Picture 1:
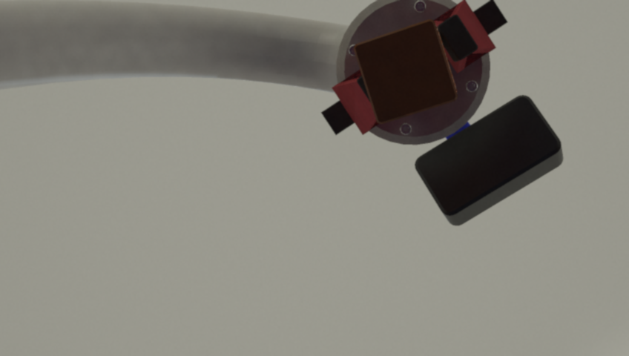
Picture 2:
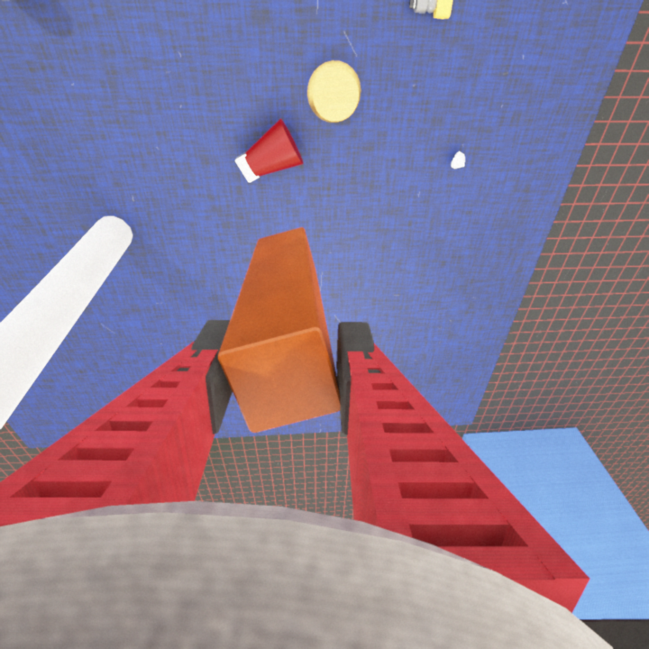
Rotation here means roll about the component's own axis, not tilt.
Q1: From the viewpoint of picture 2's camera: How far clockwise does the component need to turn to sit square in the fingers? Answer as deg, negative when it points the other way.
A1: 15
